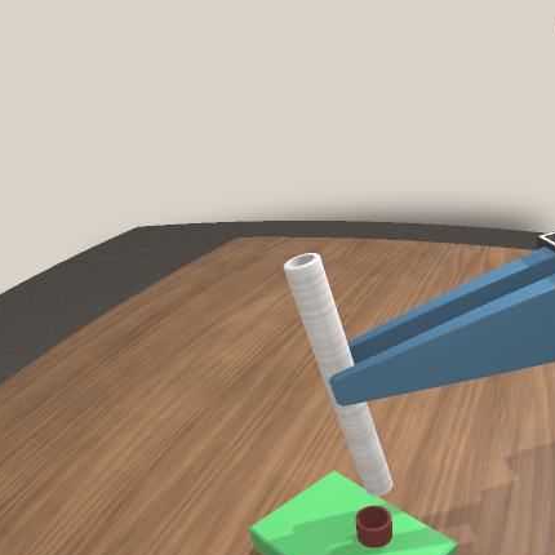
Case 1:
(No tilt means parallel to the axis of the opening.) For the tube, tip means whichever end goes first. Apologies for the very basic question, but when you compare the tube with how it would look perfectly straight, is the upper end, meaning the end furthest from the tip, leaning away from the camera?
No
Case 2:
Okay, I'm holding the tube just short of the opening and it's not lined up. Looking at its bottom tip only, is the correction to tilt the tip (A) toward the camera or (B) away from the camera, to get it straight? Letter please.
A
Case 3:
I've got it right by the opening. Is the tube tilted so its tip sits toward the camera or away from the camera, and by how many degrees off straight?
Tip away from the camera, 4°
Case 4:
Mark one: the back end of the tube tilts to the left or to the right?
left
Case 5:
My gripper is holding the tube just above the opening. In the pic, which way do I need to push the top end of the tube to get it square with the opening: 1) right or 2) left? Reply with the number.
1
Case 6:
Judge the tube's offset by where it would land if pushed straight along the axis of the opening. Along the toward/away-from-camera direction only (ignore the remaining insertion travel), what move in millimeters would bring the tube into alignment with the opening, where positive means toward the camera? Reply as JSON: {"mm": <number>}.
{"mm": 10.8}
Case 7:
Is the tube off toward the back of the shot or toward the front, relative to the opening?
Toward the back
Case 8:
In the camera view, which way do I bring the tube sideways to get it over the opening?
To the left
